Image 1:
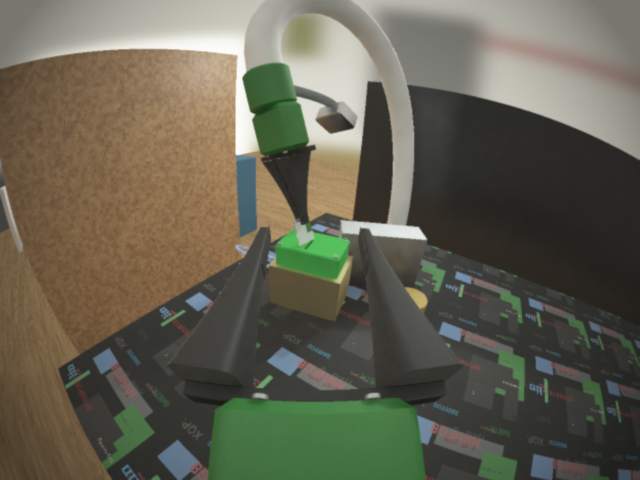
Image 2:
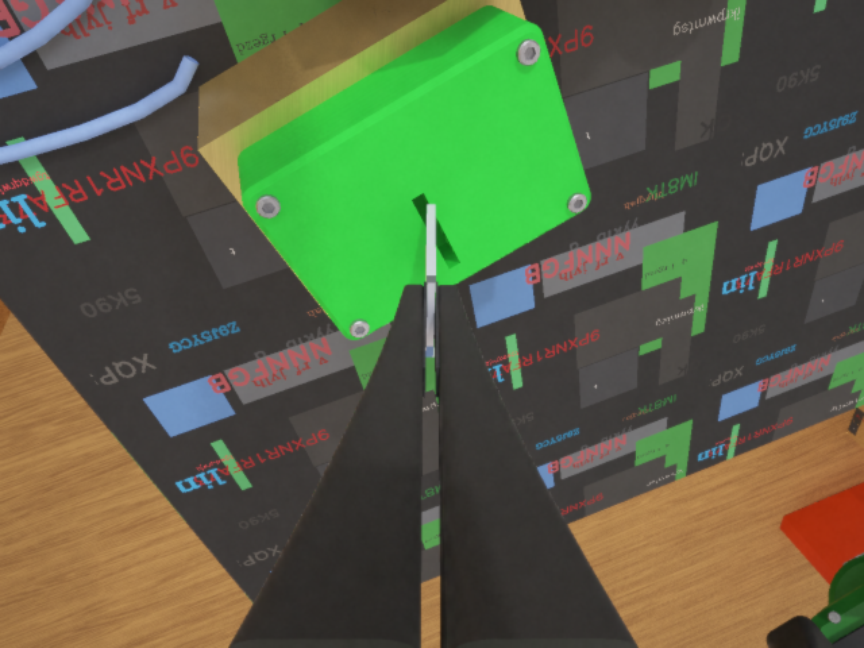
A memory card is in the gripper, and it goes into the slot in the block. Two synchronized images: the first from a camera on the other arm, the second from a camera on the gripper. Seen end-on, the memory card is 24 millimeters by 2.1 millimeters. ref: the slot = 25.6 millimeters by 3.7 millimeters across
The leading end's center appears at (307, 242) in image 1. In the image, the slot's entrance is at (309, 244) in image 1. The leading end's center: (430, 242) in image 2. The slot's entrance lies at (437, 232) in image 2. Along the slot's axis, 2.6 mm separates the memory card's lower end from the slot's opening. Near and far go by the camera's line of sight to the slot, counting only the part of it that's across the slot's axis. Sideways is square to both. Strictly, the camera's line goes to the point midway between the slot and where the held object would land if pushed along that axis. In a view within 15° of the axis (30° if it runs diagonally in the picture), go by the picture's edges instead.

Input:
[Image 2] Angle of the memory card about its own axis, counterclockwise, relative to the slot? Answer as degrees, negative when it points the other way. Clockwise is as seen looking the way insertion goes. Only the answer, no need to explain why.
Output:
-25
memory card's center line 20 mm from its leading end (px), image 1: (303, 227)
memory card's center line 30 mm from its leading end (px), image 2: (430, 316)
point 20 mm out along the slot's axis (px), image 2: (460, 269)
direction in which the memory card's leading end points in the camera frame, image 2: [-0.01, -0.69, 0.73]
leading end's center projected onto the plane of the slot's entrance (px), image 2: (427, 237)
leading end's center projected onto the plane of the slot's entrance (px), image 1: (306, 244)
